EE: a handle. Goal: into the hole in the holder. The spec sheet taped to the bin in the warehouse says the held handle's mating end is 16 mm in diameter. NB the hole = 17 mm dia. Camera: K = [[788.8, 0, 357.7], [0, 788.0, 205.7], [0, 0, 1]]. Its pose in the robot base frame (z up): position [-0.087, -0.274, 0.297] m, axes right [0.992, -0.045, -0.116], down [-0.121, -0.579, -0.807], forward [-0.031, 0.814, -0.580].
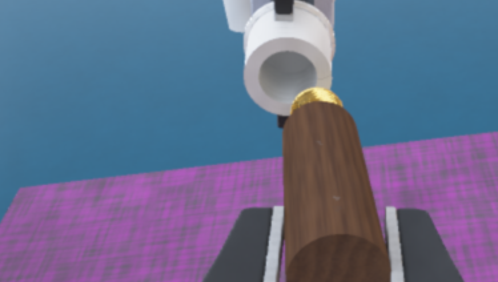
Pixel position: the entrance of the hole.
[287, 77]

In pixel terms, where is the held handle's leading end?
[316, 111]

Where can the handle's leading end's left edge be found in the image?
[292, 111]

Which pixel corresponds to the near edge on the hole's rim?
[288, 50]

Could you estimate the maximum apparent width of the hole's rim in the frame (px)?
59

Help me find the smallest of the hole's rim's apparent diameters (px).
52

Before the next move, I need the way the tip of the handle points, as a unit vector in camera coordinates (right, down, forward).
[-0.09, -0.45, 0.89]

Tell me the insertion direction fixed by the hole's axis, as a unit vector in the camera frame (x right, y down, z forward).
[-0.05, -0.60, 0.80]

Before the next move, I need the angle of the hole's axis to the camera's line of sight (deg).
27.8

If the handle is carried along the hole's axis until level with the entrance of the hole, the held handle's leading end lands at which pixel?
[316, 107]

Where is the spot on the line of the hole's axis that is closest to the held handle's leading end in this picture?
[287, 81]

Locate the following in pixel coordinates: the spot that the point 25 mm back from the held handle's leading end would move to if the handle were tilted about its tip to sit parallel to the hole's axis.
[317, 158]

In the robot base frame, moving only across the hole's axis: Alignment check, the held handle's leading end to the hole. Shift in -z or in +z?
+z

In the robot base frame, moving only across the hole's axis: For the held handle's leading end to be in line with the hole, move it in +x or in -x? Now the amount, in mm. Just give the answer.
6.8 mm -x

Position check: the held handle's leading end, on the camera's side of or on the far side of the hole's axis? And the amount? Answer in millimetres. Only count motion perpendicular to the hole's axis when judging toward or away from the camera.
9.7 mm to the far side

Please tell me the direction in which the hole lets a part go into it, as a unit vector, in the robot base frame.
[0.00, 1.00, 0.03]

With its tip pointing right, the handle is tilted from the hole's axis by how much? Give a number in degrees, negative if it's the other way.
-2.0

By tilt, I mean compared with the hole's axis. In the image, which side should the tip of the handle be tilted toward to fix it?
Right

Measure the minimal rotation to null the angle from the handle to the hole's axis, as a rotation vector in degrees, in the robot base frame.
[10, 0, -4]

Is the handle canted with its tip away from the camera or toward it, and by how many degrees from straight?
Tip away from the camera, 10.1°

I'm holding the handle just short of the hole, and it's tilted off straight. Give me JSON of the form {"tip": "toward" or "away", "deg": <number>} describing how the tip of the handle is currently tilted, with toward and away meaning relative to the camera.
{"tip": "away", "deg": 10.1}
